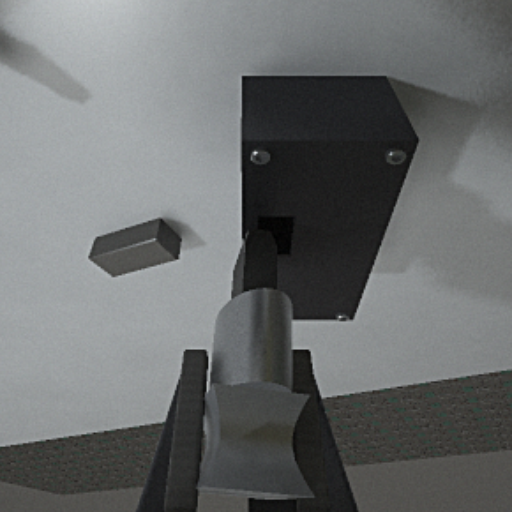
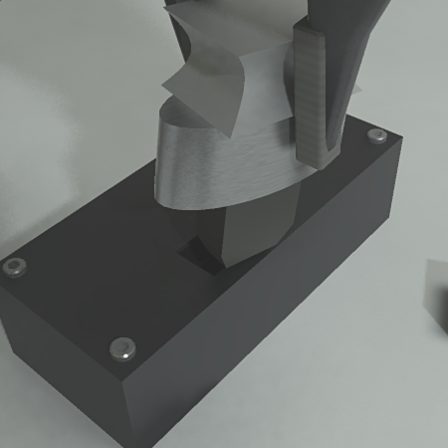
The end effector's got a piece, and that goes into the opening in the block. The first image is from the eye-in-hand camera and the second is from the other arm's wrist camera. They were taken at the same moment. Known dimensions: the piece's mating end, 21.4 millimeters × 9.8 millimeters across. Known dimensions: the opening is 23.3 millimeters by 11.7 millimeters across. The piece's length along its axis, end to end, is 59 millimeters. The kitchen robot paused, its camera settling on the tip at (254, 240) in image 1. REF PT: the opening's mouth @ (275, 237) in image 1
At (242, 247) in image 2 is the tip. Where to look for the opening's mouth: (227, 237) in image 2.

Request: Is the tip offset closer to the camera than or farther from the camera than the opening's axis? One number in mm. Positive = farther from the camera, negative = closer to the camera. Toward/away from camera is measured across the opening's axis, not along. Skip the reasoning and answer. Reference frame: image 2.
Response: -6.9

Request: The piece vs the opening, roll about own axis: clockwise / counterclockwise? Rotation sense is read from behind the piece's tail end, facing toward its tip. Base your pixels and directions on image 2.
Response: clockwise

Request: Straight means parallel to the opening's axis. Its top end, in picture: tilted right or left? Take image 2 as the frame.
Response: right

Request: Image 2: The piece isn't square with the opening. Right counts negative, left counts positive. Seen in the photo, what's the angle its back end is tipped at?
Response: -6°

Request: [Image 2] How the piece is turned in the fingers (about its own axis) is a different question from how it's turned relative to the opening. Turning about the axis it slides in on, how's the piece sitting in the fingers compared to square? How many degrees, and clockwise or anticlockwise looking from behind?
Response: 11 degrees clockwise

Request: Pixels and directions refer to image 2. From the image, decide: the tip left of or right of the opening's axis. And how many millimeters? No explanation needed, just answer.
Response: right, 3.6 mm

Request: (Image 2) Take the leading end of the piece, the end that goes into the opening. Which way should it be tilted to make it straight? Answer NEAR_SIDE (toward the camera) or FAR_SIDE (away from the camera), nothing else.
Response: FAR_SIDE

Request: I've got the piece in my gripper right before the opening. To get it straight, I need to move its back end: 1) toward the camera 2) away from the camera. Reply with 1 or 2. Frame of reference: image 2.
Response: 1

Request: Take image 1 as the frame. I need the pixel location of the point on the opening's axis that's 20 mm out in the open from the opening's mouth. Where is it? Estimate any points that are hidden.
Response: (279, 296)

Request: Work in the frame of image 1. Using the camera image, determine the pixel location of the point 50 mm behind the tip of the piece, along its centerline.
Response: (245, 441)

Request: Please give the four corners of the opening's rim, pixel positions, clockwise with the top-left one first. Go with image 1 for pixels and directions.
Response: (259, 217), (294, 217), (290, 255), (258, 255)

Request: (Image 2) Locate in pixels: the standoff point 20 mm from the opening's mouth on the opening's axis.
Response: (225, 173)

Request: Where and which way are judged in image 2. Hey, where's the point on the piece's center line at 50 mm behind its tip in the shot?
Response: (267, 54)

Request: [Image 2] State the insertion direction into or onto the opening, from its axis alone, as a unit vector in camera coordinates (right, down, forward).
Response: [0.04, 0.74, 0.67]

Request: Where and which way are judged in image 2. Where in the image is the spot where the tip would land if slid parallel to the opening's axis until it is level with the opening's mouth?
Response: (242, 256)

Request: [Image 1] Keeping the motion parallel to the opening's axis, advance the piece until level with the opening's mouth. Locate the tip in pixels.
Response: (254, 232)

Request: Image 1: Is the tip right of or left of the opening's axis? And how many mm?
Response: left, 7.1 mm

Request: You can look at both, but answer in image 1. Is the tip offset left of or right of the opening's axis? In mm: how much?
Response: left, 7.1 mm
